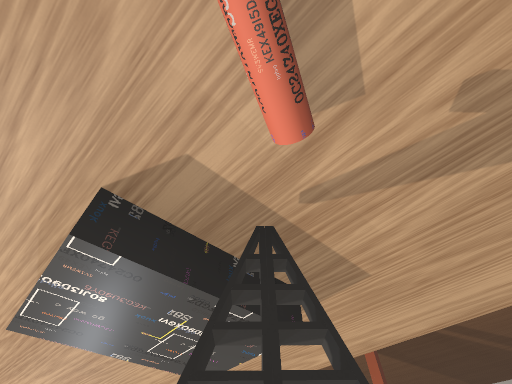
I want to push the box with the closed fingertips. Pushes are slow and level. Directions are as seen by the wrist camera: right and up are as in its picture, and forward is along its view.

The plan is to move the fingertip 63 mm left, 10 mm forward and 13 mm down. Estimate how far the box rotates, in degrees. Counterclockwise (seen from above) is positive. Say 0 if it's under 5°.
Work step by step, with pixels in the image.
The push goes from (264, 231) to (135, 254).
In the image, it goes mostly left.
The center of mass is at (164, 307).
The push's line passes above the center of mass.
Pushing left, above the center of mass, turns it counterclockwise.
Answer: 18

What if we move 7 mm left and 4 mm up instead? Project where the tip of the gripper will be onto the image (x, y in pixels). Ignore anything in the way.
(250, 222)

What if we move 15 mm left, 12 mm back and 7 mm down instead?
(229, 252)

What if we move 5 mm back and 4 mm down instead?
(266, 241)

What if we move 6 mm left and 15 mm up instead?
(251, 198)
